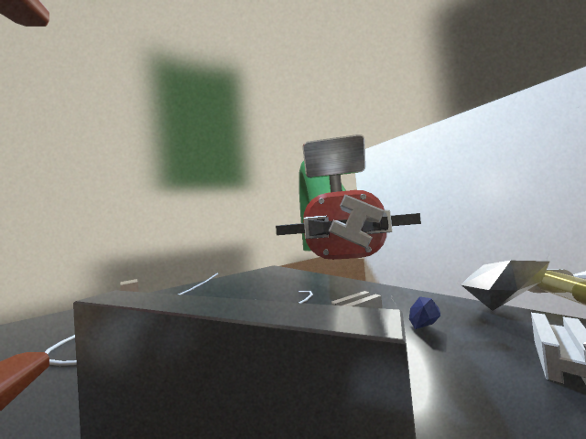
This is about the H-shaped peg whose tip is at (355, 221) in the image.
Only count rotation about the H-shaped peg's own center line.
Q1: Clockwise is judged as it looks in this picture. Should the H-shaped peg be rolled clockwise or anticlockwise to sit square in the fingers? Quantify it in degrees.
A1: Anticlockwise, 29.2°
